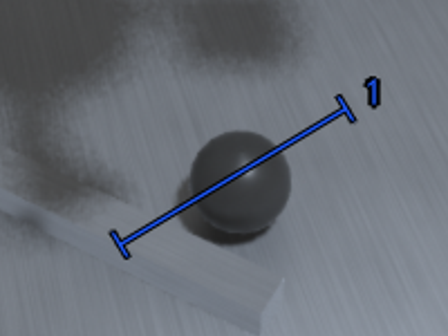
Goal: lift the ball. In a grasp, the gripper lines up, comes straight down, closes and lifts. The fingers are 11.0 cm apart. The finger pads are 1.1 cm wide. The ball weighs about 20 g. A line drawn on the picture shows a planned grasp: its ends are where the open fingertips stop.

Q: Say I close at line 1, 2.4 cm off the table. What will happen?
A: It's held firmly, and lifts cleanly.
